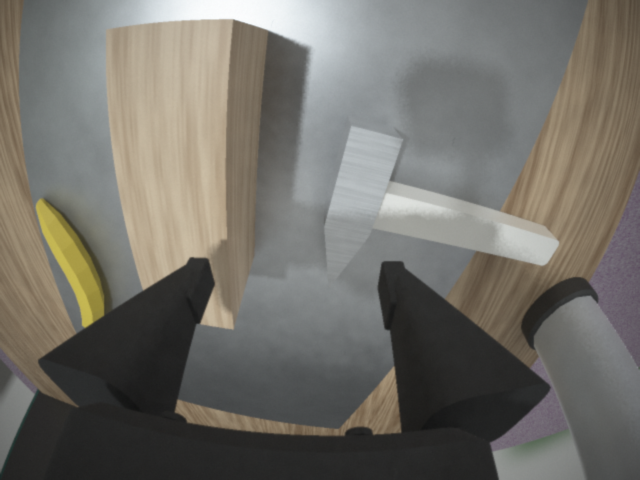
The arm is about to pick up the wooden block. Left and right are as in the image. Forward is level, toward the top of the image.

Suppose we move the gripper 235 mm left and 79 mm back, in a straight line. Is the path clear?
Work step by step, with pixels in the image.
Path of the gripper's tip: [293, 274] to [16, 333]
Height above the table: 86 mm to 86 mm
Nothing is in the way.
Answer: Yes
